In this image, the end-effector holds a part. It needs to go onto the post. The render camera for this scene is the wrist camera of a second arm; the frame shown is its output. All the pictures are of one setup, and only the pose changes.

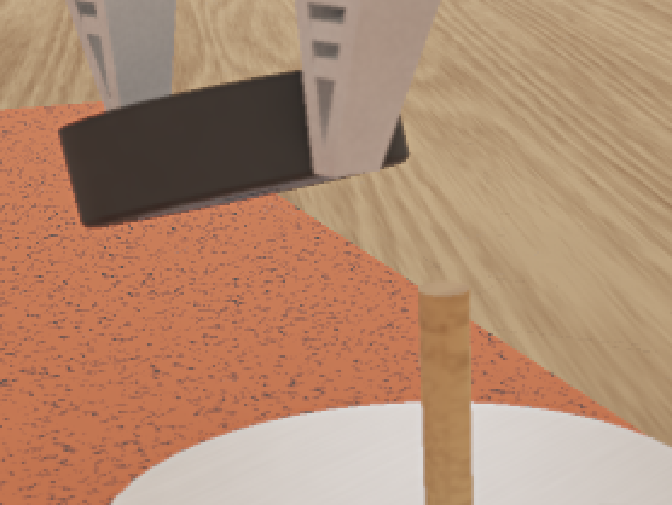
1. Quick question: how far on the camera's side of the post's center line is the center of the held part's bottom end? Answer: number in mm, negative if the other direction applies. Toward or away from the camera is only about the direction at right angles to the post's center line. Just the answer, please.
-10
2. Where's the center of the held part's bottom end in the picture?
[249, 195]
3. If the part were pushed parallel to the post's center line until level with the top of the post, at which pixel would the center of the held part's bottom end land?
[254, 275]
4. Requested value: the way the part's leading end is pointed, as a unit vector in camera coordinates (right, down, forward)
[0.21, 0.97, 0.14]
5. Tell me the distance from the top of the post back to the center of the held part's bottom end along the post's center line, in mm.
12 mm

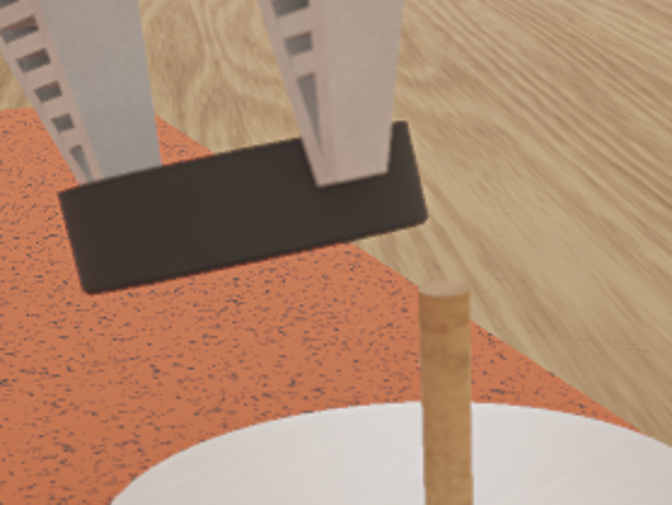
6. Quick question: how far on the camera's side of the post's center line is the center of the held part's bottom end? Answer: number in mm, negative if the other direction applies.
6
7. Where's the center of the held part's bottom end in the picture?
[259, 258]
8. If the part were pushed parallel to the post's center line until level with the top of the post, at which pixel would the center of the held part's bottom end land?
[262, 307]
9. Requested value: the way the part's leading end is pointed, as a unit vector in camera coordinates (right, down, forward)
[0.21, 0.97, 0.15]
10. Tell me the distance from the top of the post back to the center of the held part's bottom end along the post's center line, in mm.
7 mm

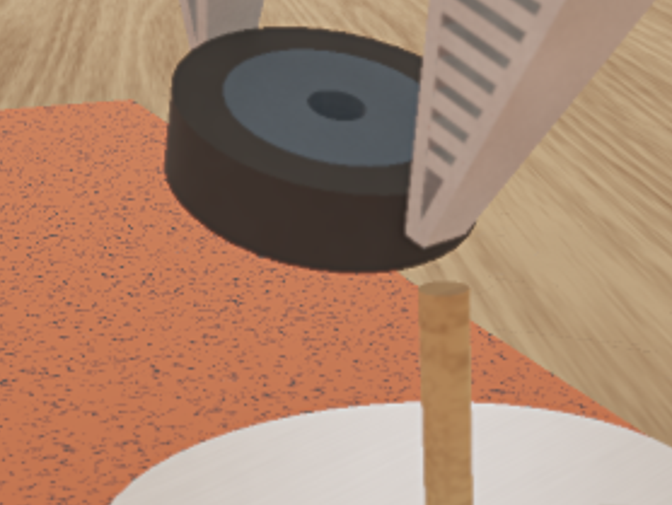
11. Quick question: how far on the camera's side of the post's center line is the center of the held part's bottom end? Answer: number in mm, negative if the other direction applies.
-22
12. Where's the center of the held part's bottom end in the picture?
[323, 185]
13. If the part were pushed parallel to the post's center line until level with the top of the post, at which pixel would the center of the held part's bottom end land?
[327, 251]
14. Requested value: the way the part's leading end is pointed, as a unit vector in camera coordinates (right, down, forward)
[-0.24, 0.76, 0.60]
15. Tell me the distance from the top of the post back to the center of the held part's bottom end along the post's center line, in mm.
11 mm

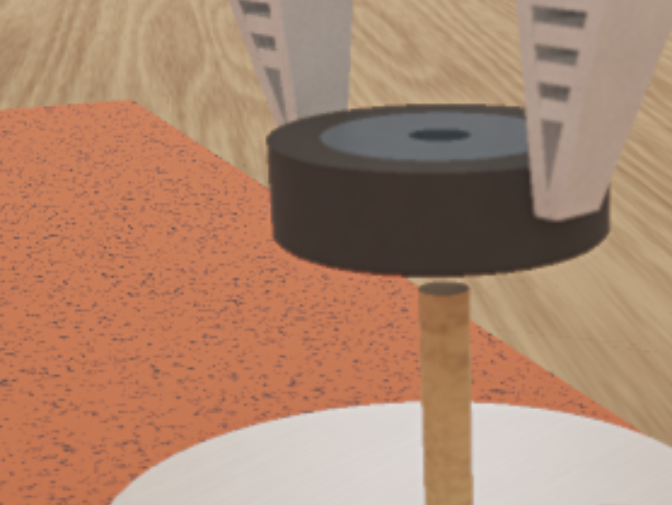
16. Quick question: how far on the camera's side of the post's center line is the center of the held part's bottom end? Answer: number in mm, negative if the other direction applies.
0
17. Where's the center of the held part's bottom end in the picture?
[442, 232]
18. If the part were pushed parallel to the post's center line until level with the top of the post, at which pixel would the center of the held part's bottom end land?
[443, 288]
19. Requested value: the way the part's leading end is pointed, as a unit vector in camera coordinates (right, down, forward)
[-0.01, 0.93, 0.36]
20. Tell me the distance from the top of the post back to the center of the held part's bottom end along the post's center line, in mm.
8 mm

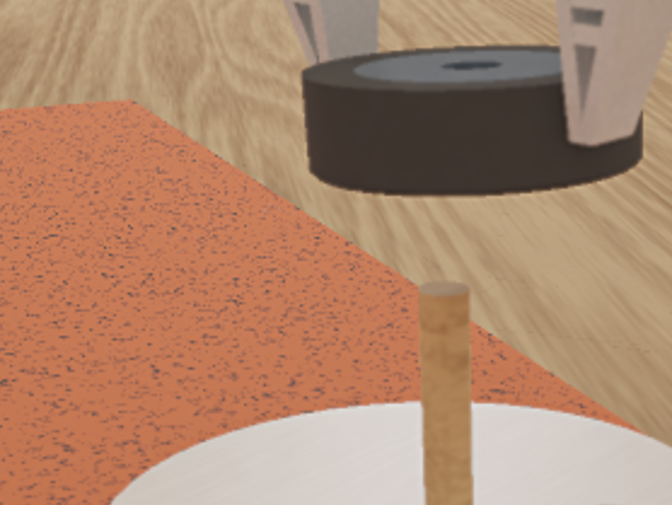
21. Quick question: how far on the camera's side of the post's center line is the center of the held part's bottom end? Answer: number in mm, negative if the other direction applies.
-5
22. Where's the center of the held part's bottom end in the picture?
[476, 164]
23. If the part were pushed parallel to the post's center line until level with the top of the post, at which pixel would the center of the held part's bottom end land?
[478, 278]
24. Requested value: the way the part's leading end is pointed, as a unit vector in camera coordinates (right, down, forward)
[0.03, 0.94, 0.33]
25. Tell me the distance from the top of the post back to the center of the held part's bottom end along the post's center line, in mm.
17 mm

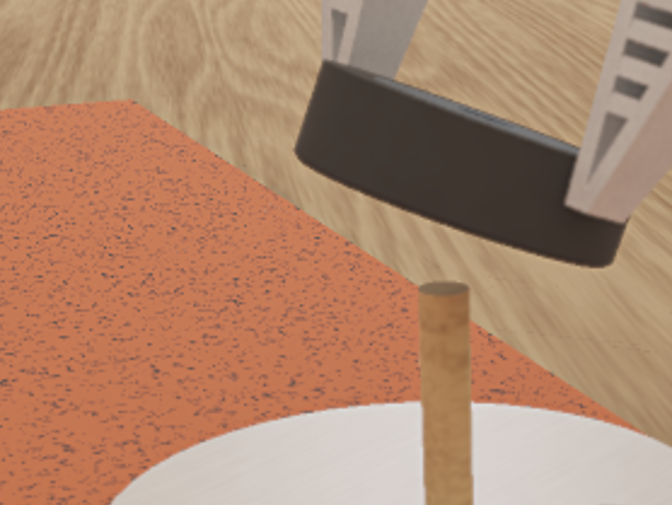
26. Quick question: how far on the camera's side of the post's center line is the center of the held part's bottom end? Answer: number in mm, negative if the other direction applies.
-1
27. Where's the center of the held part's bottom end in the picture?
[453, 211]
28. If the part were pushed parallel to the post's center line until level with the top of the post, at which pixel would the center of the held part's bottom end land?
[455, 285]
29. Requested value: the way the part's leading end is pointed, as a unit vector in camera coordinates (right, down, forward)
[-0.34, 0.92, 0.18]
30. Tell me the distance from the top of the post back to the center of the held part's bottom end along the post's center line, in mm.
11 mm

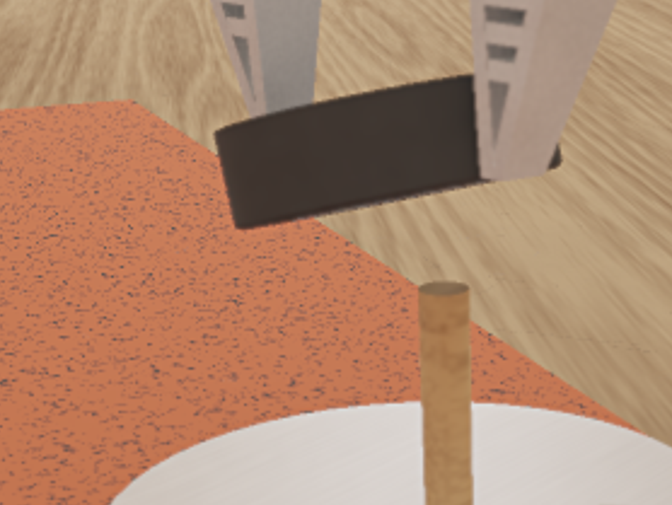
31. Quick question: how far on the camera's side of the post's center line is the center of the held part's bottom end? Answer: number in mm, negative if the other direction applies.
-5
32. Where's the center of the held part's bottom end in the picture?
[401, 199]
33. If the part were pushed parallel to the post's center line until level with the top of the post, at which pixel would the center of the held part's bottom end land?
[403, 280]
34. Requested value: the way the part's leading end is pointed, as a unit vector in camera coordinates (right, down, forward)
[0.19, 0.97, 0.14]
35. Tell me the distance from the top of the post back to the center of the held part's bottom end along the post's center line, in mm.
12 mm
